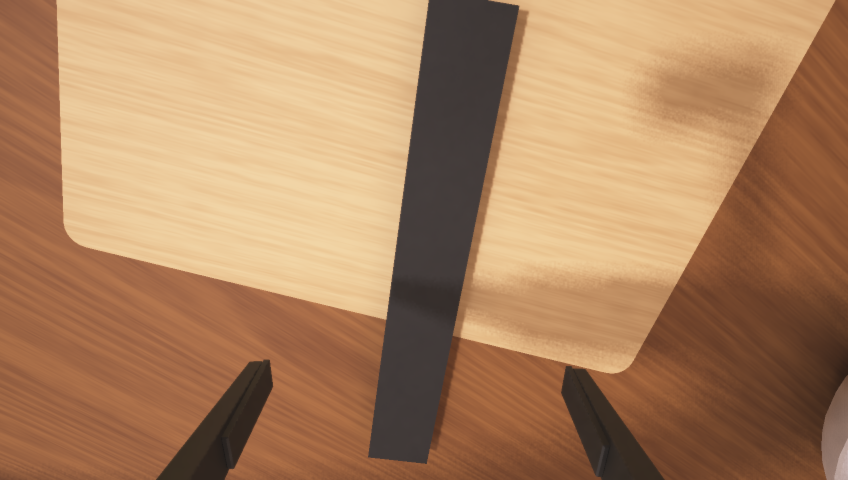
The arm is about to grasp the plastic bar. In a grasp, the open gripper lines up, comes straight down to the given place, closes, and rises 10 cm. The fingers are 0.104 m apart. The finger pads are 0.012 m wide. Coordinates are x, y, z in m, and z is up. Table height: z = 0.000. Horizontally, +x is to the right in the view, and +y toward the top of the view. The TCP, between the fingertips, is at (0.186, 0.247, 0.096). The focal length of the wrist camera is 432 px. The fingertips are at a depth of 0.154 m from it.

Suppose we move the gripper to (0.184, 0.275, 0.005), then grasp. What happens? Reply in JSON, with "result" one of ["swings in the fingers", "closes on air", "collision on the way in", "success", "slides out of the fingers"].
{"result": "success"}

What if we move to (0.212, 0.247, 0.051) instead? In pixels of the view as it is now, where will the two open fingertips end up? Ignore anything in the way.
(361, 307) and (590, 313)

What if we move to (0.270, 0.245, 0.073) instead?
(497, 340) and (752, 346)

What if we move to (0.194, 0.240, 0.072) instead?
(313, 348) and (564, 354)

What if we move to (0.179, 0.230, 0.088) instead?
(266, 394) and (535, 400)

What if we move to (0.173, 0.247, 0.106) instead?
(223, 394) and (534, 400)

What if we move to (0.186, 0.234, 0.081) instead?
(288, 373) and (548, 379)

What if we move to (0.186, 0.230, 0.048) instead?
(309, 335) and (529, 340)

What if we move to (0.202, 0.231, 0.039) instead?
(346, 322) and (558, 327)
